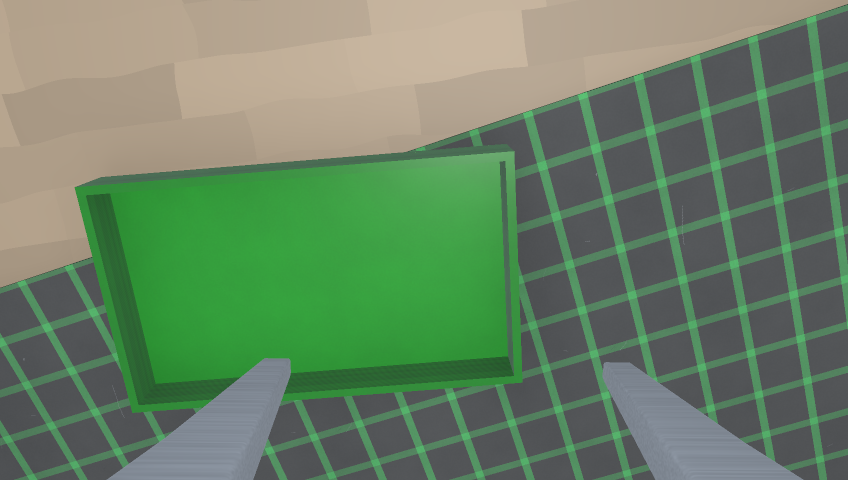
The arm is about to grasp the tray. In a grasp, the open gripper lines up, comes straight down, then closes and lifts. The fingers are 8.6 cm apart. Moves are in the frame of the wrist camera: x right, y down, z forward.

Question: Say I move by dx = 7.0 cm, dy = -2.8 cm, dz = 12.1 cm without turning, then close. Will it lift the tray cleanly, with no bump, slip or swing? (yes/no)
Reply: yes

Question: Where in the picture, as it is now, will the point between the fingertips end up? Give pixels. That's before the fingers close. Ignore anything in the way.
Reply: [584, 256]

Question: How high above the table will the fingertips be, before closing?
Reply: 1.3 cm
